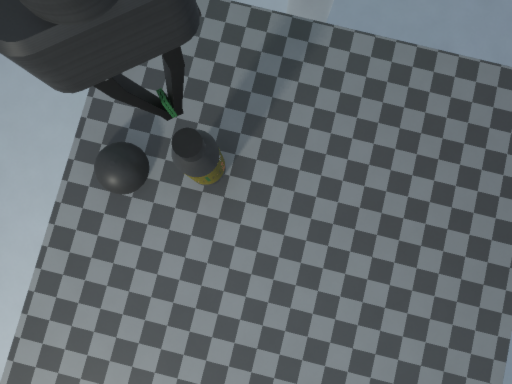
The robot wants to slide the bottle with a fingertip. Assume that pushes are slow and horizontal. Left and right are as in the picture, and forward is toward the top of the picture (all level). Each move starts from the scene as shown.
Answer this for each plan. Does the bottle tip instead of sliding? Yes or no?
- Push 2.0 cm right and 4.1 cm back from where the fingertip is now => Yes
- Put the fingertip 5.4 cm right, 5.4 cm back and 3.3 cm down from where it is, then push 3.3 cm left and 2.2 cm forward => Yes
